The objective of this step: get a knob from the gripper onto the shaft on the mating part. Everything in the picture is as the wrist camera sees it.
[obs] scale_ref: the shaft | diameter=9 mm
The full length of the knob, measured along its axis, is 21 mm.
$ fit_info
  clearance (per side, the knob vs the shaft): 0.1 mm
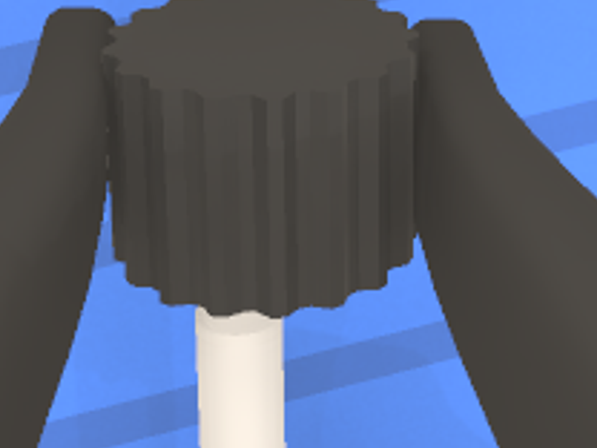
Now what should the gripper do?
Shift the knob 3 mm left and 9 mm farther from the camera. Then guide it straight on.
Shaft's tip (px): (238, 298)
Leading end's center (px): (266, 238)
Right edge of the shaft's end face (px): (267, 297)
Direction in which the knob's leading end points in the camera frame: [-0.01, 0.96, 0.29]
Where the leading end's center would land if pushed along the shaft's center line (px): (268, 342)
